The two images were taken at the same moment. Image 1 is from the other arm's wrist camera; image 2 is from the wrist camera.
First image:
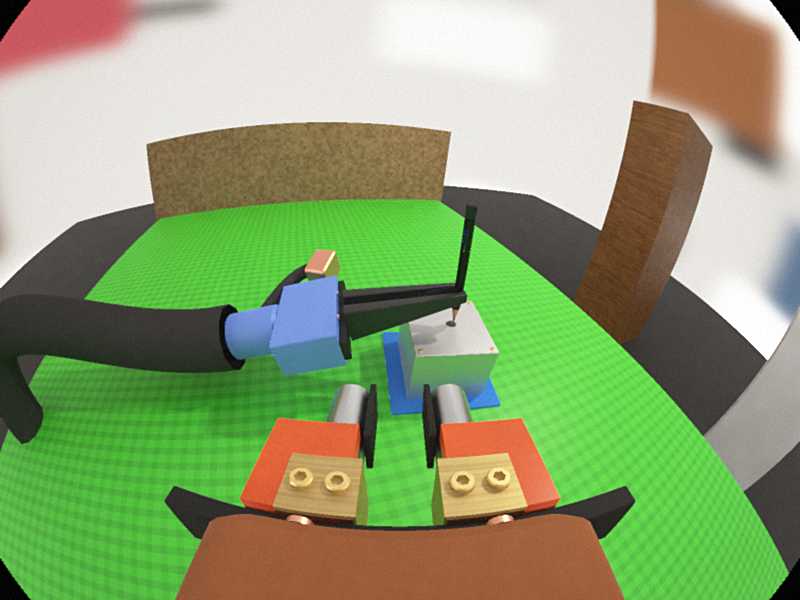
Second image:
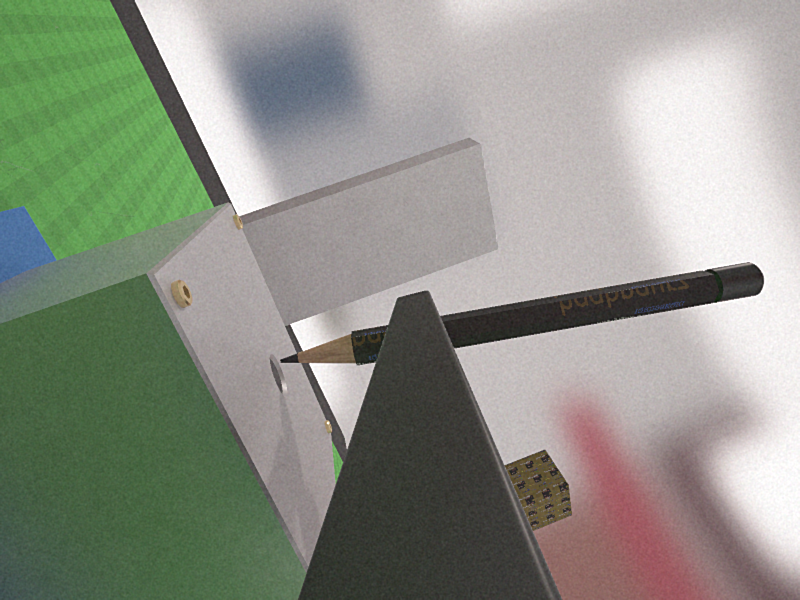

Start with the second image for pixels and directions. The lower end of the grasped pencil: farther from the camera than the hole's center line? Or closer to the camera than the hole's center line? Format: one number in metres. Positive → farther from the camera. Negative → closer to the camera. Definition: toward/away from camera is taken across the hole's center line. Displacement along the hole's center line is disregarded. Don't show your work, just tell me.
0.0018

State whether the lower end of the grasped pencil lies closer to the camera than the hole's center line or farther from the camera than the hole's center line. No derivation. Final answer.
Farther

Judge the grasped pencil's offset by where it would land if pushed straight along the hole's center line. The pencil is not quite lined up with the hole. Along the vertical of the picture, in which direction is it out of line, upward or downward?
Upward

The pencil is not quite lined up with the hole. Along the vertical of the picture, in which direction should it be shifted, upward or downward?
Downward

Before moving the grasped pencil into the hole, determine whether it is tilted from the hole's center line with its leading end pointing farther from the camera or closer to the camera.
Farther

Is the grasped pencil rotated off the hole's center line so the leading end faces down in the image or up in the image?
Up

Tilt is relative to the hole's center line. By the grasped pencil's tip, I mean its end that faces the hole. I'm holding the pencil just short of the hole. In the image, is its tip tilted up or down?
Up

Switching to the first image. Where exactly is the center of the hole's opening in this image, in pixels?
(450, 323)

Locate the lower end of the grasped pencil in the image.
(453, 321)

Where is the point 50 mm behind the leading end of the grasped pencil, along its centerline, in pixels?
(460, 281)

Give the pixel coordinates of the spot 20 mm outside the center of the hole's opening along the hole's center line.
(455, 306)

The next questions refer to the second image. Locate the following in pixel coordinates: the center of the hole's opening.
(278, 375)

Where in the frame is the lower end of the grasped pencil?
(280, 361)

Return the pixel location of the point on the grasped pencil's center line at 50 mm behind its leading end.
(473, 327)

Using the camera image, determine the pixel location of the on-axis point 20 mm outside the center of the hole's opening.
(353, 347)

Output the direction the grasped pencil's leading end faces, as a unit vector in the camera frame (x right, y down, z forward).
[-0.99, 0.17, -0.02]

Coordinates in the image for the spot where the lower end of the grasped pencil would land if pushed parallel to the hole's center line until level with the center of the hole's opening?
(275, 362)

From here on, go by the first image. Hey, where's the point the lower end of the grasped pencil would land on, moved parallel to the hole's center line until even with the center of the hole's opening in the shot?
(453, 322)

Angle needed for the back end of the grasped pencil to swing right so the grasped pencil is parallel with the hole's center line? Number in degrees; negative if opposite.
3

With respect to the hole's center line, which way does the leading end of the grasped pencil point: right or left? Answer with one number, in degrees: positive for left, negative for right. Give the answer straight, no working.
-3

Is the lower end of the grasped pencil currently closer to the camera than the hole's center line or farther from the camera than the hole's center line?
Farther

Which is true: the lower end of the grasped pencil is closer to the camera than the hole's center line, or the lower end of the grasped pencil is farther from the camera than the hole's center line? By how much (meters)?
Farther, 0.0032 m
